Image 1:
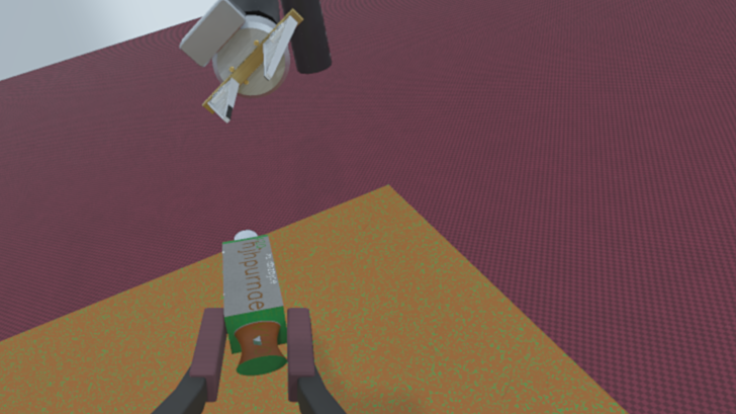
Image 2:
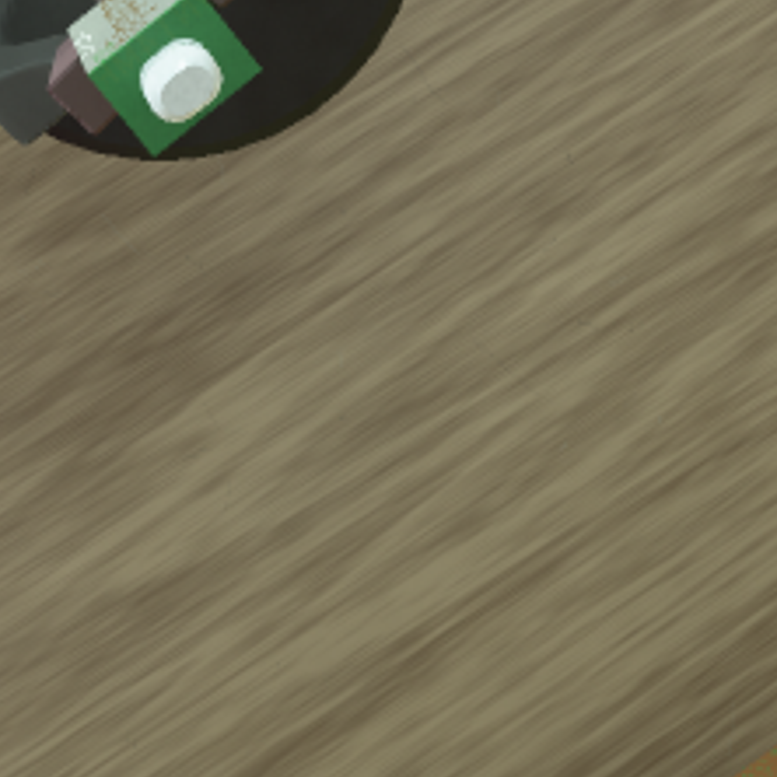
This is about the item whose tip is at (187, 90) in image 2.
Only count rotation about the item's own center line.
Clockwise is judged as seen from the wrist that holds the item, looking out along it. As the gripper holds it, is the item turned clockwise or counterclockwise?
counterclockwise
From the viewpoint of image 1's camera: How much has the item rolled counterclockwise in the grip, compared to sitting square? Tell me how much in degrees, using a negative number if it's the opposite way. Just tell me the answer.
8
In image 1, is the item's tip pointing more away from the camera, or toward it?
away
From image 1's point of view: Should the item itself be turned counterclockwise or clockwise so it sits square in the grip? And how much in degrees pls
clockwise, 8°
